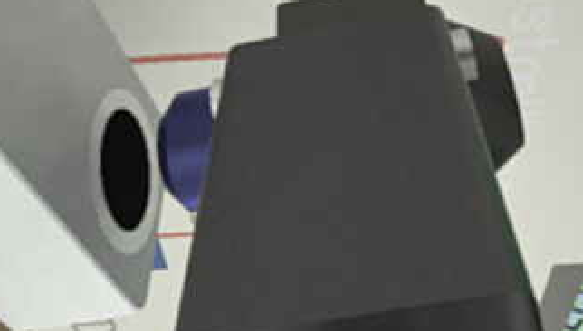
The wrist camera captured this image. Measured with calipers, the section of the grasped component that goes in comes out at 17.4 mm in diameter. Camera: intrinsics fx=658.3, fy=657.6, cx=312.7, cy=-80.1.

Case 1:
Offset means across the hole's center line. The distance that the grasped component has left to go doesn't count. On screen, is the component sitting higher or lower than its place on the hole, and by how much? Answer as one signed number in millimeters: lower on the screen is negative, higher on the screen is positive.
+0.7 mm
